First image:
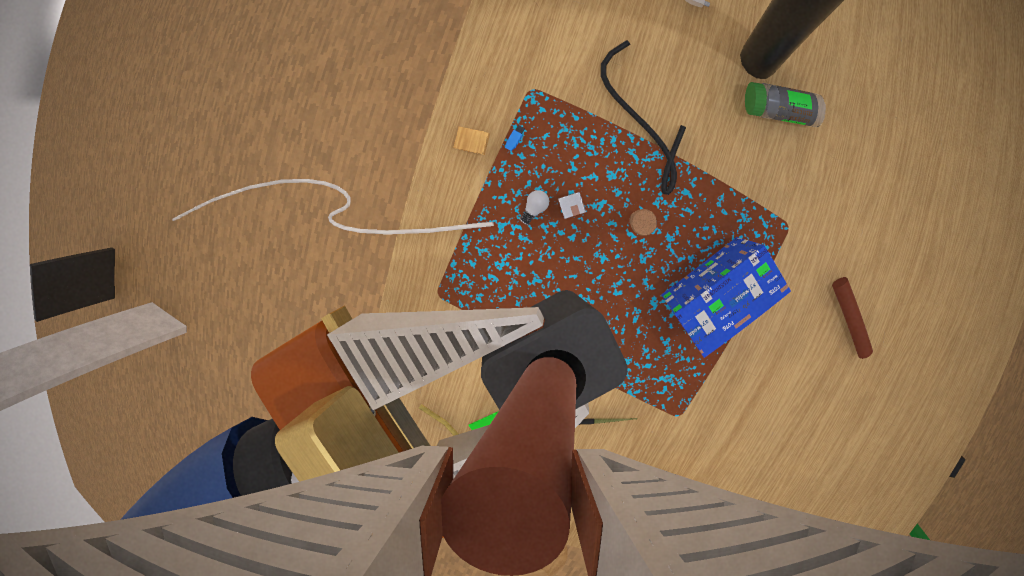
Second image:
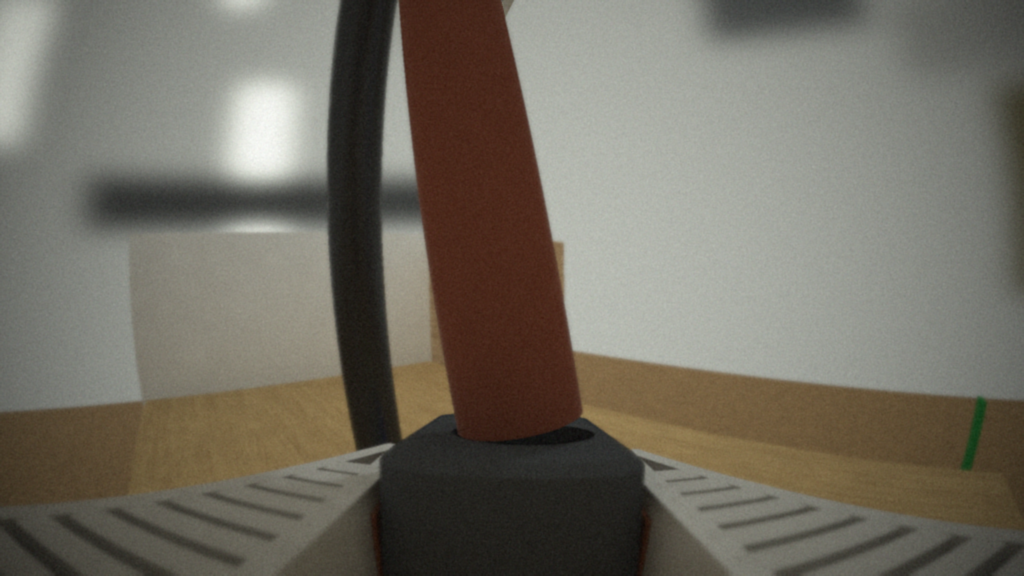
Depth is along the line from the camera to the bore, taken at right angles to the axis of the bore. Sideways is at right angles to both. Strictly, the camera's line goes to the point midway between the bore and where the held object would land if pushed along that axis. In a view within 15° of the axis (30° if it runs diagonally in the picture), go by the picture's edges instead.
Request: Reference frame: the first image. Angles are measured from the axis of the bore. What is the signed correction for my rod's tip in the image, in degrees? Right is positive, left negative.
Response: -8°

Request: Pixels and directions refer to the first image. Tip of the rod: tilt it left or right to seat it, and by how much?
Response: Left by 8°

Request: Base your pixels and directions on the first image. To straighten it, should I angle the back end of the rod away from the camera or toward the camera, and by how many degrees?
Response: Away from the camera, 10 degrees

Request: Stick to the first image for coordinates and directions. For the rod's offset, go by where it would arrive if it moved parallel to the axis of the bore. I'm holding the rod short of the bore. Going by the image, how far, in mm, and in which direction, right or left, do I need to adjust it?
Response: 2.7 mm, right

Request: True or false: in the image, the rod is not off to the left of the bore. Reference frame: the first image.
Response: False
